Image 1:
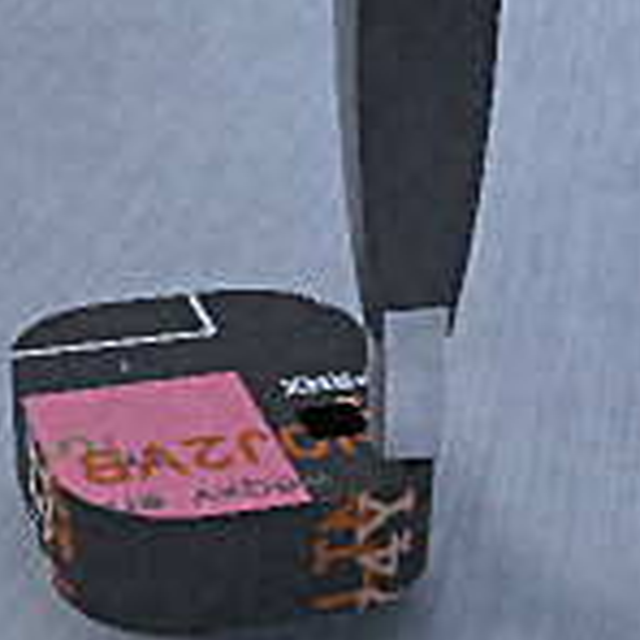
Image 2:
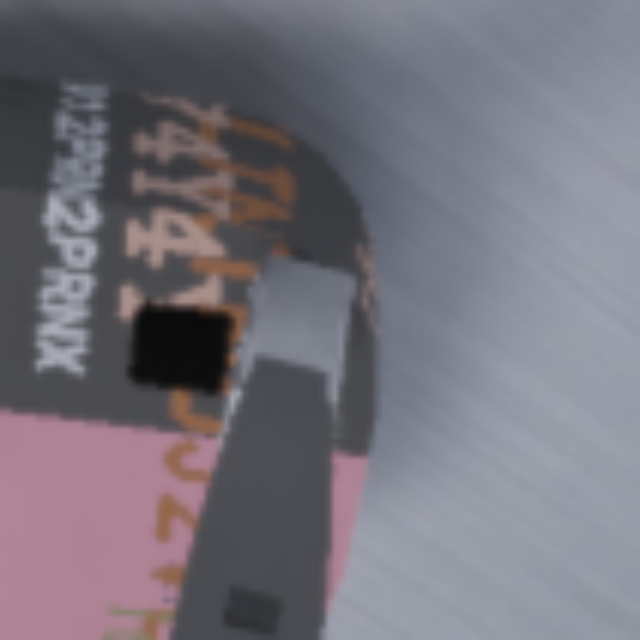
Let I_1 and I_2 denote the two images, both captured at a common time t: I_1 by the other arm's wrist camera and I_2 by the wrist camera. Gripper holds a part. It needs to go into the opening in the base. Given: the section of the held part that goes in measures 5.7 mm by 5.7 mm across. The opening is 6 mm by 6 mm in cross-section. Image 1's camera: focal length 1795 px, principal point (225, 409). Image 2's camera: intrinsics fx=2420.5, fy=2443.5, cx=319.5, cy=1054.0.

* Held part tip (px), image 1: (404, 445)
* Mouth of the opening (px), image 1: (333, 421)
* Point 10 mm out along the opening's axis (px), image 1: (338, 322)
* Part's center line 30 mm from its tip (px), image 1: (412, 112)
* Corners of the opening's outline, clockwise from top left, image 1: (292, 409), (354, 401), (376, 432), (312, 441)
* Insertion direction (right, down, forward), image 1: [-0.01, 0.87, 0.49]
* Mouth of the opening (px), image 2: (180, 348)
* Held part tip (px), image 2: (298, 303)
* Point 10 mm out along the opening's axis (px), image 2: (175, 450)
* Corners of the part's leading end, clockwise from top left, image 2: (261, 248), (357, 274), (334, 356), (241, 332)
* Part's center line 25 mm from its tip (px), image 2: (251, 570)
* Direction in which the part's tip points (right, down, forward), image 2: [0.09, -0.75, 0.65]
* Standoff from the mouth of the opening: 0 mm
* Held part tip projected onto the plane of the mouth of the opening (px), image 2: (298, 299)
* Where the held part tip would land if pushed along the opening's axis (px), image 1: (404, 450)

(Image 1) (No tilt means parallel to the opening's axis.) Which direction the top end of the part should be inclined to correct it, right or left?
It should be inclined to the right.

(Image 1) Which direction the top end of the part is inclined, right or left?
It is inclined to the left.

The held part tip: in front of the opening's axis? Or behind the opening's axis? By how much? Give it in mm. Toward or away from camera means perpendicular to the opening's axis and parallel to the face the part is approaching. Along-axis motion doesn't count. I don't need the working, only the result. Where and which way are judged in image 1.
In front, 5 mm

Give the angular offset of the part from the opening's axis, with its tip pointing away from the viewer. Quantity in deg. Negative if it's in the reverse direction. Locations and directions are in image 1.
-5.5
